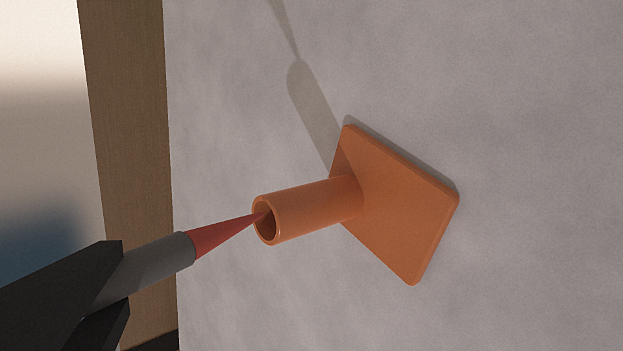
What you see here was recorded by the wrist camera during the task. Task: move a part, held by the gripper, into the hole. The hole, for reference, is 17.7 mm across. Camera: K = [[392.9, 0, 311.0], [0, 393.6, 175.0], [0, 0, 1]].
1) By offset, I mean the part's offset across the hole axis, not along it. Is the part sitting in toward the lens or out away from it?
in
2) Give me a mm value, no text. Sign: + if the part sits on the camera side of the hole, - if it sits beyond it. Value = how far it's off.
6.0
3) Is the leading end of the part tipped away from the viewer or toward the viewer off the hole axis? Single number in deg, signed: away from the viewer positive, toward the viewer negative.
+9
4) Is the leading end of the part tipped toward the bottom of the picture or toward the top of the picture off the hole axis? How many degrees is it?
up, 6°
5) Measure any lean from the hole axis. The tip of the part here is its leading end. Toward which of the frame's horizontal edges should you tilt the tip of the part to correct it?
Toward the bottom edge
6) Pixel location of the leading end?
[262, 213]
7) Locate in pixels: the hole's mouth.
[264, 220]
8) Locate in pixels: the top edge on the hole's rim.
[259, 201]
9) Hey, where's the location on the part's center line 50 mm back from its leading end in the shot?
[148, 263]
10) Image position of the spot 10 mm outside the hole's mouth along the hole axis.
[244, 226]
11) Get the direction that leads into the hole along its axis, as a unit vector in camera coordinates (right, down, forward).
[0.77, -0.18, 0.61]
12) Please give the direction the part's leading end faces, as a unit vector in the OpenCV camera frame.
[0.63, -0.25, 0.74]
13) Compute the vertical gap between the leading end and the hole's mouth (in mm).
3.5 mm
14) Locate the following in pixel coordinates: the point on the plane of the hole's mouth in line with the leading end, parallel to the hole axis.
[269, 211]
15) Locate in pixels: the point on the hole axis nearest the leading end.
[257, 222]
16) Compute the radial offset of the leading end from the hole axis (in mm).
6.7 mm
